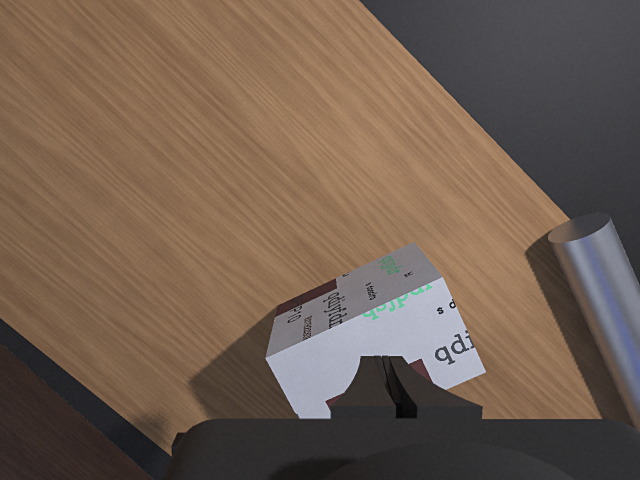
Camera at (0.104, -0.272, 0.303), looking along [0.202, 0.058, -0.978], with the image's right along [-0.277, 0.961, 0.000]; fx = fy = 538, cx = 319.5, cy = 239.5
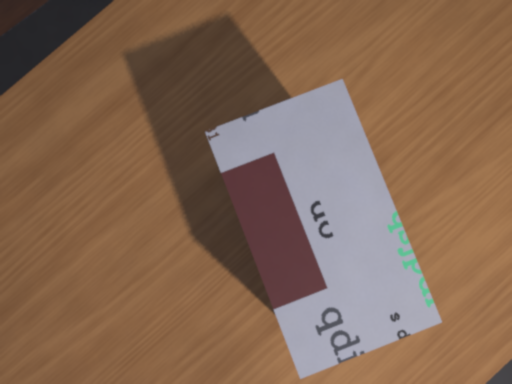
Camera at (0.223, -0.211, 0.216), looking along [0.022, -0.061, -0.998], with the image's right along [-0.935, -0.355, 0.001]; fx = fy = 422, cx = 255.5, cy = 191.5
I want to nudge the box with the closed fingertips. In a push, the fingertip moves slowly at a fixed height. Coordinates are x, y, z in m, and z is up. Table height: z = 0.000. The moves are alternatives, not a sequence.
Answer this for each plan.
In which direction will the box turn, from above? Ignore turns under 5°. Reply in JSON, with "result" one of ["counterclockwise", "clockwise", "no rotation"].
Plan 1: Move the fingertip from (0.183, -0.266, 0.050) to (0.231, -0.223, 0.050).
{"result": "counterclockwise"}
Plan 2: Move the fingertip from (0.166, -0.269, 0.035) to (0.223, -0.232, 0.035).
{"result": "counterclockwise"}
